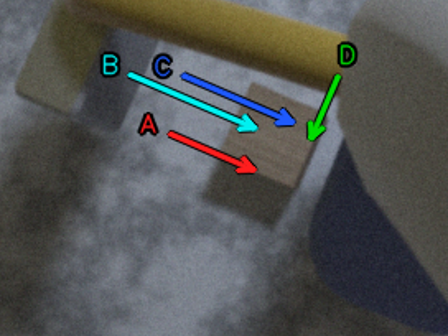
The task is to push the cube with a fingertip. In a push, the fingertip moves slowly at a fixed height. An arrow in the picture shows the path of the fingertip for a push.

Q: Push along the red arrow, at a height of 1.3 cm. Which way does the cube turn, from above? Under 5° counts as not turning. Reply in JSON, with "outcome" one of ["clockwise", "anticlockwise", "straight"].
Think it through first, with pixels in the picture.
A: The push goes from (170, 133) to (253, 169).
In the picture, it goes mostly right.
The center of mass is at (275, 137).
The push's line passes below the center of mass.
Pushing right, below the center of mass, turns it counterclockwise.
Answer: {"outcome": "anticlockwise"}
